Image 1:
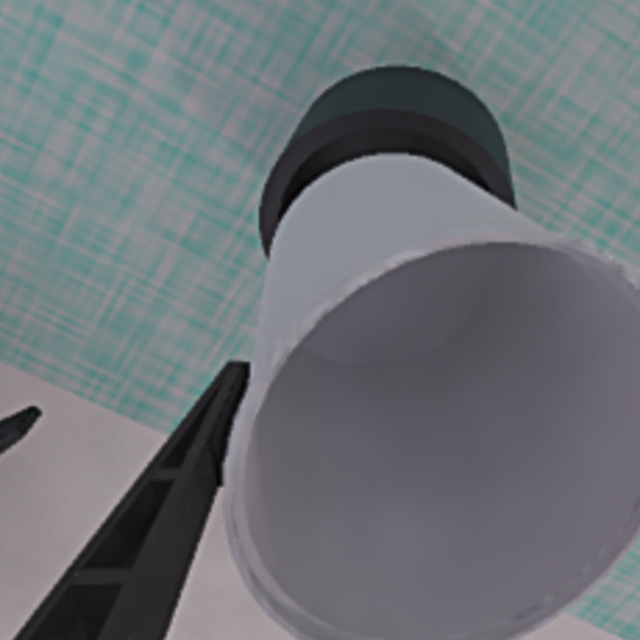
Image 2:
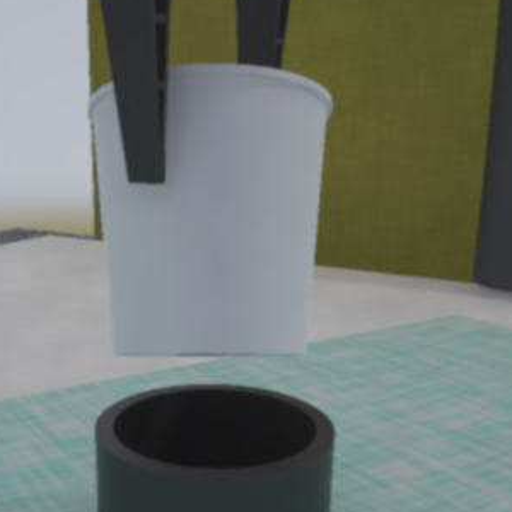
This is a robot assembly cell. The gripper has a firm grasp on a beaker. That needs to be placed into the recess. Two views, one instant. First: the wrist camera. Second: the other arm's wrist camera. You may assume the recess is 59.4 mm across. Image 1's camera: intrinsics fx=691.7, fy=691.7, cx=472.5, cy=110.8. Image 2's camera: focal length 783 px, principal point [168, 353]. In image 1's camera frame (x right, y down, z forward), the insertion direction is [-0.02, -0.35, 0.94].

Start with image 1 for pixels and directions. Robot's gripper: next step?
Tilt the beaker's tail end 15° to the left and 12° further from the camera, pivoting on its leading end. Shift the beaker 2.7 mm further from the camera. Then push it straight in.

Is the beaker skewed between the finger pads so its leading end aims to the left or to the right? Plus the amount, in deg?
left, 17°
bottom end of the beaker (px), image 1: [386, 264]
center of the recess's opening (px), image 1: [389, 230]
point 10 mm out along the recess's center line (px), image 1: [385, 250]
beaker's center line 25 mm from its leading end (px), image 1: [409, 312]
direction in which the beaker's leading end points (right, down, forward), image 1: [-0.30, -0.19, 0.93]
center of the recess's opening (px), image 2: [213, 424]
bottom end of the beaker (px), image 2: [209, 355]
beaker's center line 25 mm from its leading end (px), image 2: [208, 268]
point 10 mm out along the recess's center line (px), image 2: [214, 392]
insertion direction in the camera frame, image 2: [0.00, 0.95, 0.30]
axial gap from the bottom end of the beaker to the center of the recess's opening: 20.5 mm
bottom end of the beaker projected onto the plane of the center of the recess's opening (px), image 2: [208, 421]
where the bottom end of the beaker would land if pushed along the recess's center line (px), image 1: [394, 222]

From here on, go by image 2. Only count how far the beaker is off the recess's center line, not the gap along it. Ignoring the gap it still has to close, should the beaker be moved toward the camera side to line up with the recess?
Yes

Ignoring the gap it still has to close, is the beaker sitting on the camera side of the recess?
No

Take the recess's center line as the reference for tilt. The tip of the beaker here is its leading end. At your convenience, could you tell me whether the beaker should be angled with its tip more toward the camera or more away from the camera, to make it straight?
Away

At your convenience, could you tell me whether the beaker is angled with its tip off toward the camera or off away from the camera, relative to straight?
Toward
